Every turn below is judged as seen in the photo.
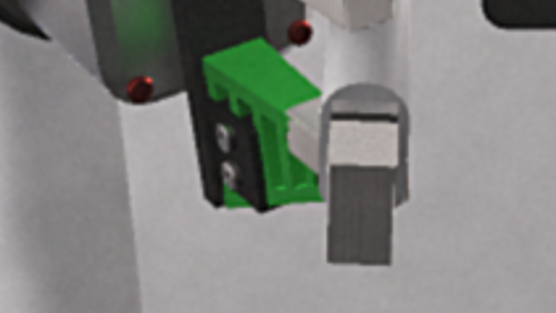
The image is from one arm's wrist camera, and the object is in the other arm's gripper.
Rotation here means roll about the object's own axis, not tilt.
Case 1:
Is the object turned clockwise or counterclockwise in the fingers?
clockwise
